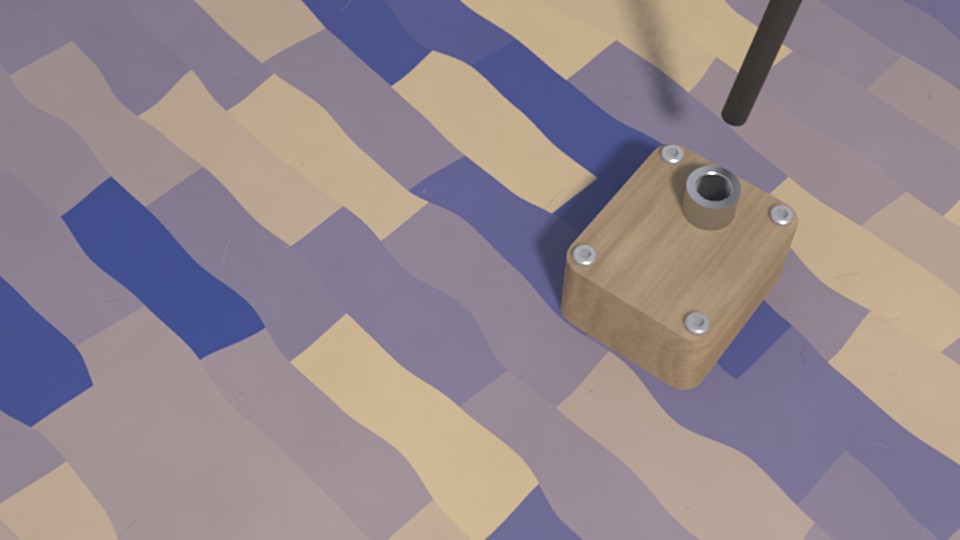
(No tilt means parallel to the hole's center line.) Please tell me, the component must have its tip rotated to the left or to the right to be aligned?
To the right.
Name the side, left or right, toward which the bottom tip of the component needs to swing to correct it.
right
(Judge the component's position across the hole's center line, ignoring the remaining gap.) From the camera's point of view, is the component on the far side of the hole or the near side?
The far side
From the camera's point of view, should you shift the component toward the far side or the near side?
The near side
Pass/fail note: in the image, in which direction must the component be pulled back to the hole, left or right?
Left
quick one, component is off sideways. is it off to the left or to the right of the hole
to the right
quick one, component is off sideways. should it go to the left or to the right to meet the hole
to the left
